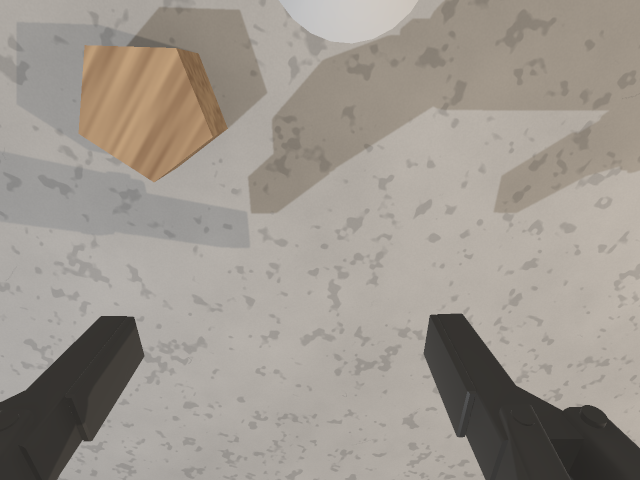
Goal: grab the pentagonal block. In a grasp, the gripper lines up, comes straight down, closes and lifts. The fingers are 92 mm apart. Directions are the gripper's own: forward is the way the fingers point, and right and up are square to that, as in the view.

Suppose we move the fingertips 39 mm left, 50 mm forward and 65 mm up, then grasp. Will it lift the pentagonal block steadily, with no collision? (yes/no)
yes

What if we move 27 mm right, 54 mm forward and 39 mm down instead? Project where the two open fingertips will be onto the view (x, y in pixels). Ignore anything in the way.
(258, 326) and (437, 325)
